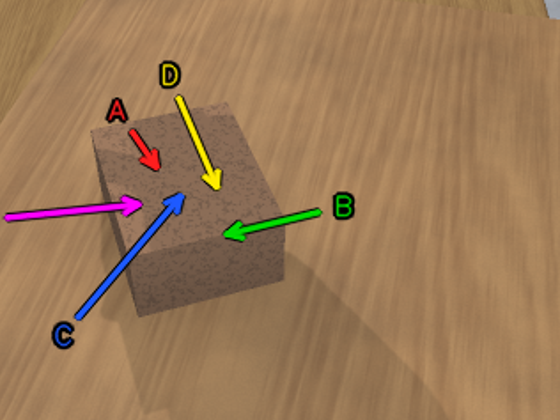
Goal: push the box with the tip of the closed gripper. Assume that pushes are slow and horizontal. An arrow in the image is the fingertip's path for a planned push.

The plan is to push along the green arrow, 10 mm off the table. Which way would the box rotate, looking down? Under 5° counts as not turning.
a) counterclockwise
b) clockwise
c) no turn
b
